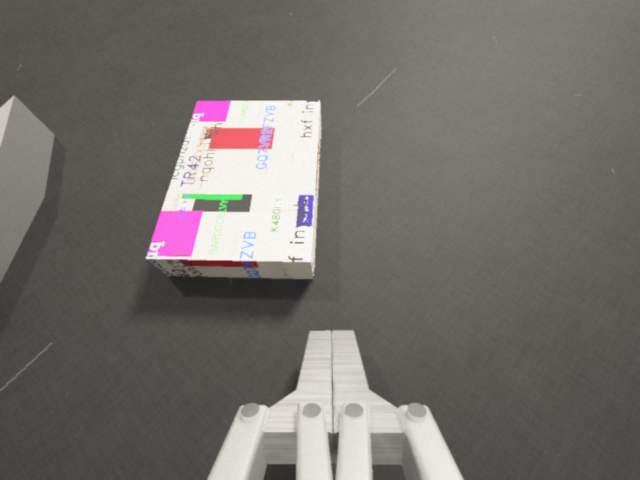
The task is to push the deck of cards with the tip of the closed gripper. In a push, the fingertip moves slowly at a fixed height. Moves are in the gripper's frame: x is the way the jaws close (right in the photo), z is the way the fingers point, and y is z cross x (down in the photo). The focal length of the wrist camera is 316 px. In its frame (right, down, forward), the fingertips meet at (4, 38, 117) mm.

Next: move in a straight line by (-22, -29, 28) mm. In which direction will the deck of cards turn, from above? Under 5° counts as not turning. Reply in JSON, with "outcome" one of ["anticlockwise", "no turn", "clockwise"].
{"outcome": "no turn"}

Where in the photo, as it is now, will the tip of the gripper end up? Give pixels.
(279, 246)

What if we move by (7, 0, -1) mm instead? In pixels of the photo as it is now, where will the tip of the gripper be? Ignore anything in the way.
(350, 344)

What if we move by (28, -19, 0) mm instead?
(409, 295)
